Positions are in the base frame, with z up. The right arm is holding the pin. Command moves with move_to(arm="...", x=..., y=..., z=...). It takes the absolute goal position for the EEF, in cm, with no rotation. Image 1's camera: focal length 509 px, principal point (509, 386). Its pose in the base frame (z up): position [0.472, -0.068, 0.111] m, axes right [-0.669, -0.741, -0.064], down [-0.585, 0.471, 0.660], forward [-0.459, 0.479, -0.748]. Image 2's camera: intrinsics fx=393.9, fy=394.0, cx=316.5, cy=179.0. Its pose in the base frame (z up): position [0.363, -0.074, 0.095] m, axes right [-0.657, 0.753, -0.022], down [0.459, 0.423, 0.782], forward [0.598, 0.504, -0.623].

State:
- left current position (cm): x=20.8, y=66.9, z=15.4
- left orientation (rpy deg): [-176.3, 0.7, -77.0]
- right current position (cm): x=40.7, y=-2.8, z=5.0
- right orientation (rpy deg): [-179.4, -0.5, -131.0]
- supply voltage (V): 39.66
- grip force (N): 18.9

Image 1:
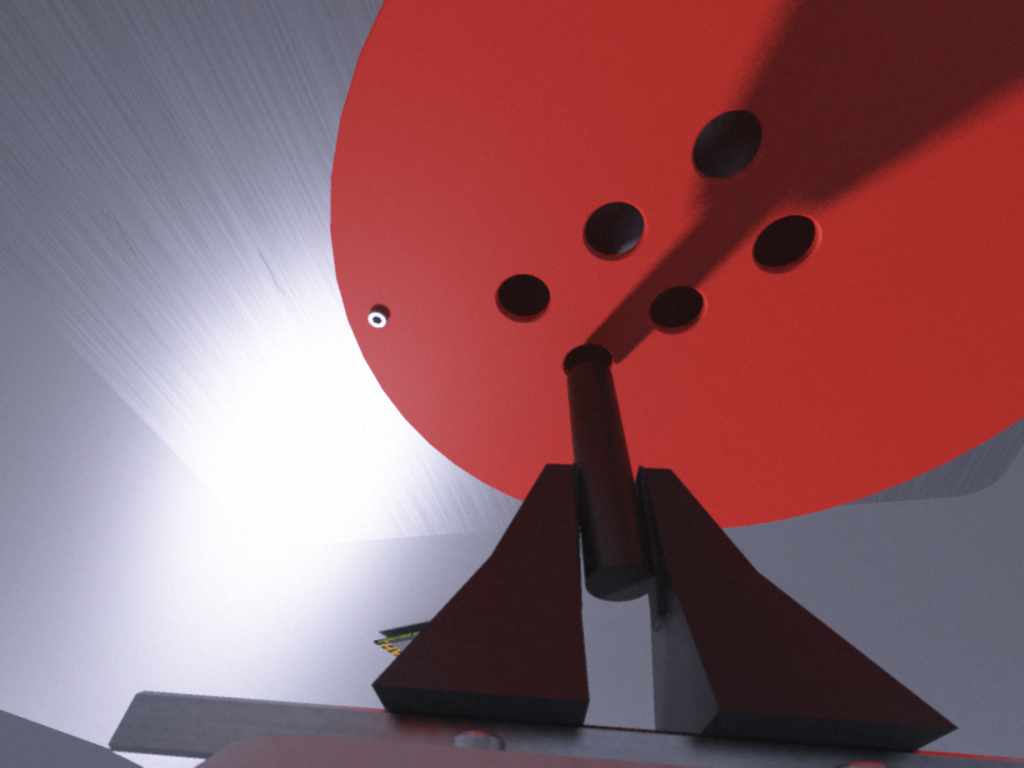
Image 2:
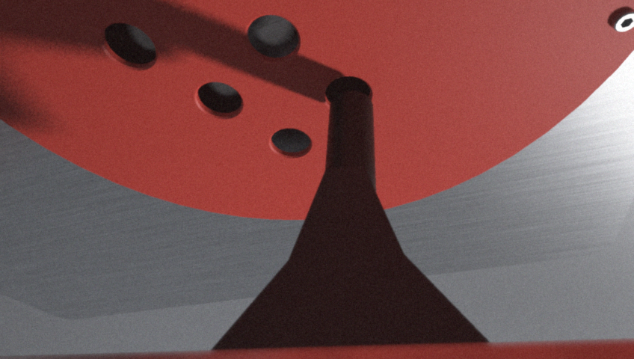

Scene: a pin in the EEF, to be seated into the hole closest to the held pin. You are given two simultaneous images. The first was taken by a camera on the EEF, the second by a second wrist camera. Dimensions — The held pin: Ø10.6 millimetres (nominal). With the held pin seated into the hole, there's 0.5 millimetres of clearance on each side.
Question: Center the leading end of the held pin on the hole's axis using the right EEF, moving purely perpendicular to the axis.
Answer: move_to(arm="right", x=40.8, y=-2.8, z=5.0)
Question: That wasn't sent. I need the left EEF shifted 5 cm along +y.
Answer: move_to(arm="left", x=20.8, y=71.9, z=15.4)
